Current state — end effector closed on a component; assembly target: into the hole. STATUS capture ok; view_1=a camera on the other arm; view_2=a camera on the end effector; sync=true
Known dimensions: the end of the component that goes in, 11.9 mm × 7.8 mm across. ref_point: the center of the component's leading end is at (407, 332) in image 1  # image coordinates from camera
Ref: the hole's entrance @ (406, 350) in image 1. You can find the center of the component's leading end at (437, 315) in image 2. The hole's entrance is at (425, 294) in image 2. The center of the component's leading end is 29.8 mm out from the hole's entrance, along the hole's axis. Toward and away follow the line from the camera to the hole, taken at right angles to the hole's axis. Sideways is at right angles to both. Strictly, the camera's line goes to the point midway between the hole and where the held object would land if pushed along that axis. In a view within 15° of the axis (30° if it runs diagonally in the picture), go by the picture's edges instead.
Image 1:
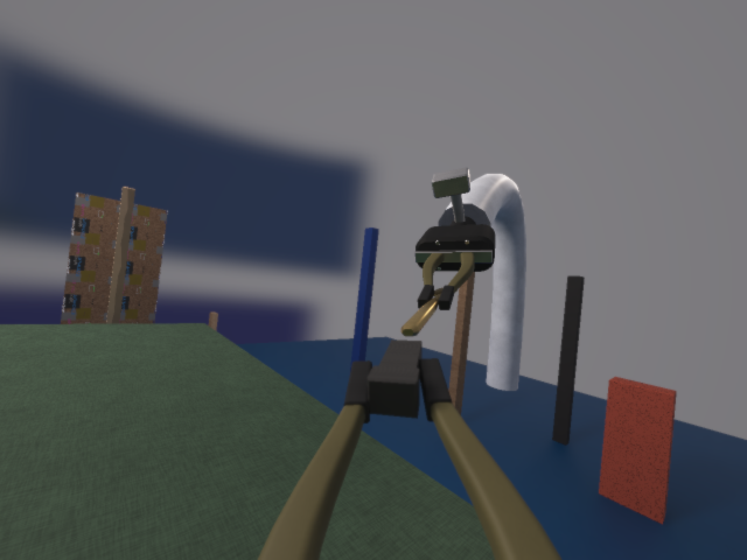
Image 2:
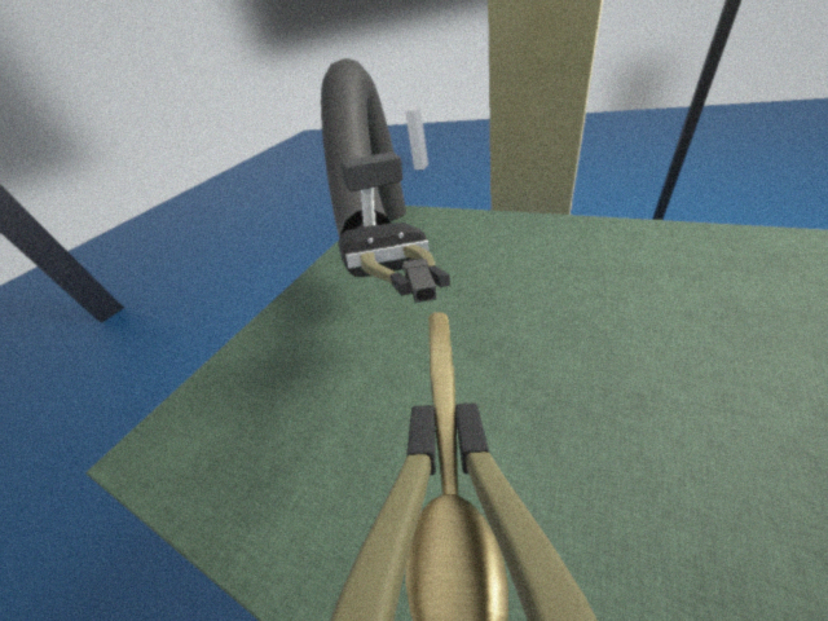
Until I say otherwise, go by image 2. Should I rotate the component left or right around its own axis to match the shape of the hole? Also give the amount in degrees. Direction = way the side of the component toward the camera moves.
left, 9 degrees

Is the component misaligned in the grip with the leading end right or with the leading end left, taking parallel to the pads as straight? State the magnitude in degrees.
0 degrees

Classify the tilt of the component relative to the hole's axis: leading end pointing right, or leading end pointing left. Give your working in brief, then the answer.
Leading end at (437, 315)
50 mm back along its center line: (441, 367)
If it were straight, that would be at (458, 366)
The difference has a component of 16.0 px left
At about 2.02 px/mm, that's 16.0 / 2.02 = 7.9 mm
Its tail end leans asin(7.9 / 50) = 9° that way, so its leading end points right
Answer: right

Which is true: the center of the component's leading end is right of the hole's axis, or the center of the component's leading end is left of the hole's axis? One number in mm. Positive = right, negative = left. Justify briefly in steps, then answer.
Leading end at (437, 315), hole at (425, 294)
Gap along the axis ≈ 29.8 mm
Pushed straight in, it lands at (429, 293)
Its miss has a component of 3.8 px right
Scale that way ≈ 1.43 px/mm
Offset = 3.8 / 1.43 = 2.7 mm
Answer: 2.7

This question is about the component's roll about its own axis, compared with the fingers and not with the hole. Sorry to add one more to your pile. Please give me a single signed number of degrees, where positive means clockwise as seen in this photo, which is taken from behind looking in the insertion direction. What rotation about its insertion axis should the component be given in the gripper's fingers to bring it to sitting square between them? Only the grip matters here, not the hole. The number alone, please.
-9

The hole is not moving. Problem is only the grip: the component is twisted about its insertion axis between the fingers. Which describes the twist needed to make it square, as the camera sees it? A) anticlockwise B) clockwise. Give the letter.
A

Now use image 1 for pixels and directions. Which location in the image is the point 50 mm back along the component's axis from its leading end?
(425, 312)

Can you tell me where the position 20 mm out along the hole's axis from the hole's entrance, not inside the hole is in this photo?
(410, 338)

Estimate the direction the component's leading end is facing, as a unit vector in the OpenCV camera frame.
[-0.38, 0.15, -0.91]

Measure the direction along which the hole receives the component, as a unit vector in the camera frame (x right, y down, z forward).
[-0.22, 0.15, -0.96]

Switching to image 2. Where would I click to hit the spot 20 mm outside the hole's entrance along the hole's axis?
(430, 308)

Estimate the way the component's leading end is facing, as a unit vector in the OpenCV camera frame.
[0.03, -0.50, 0.86]

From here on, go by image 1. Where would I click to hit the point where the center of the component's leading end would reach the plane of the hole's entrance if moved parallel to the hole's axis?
(401, 350)
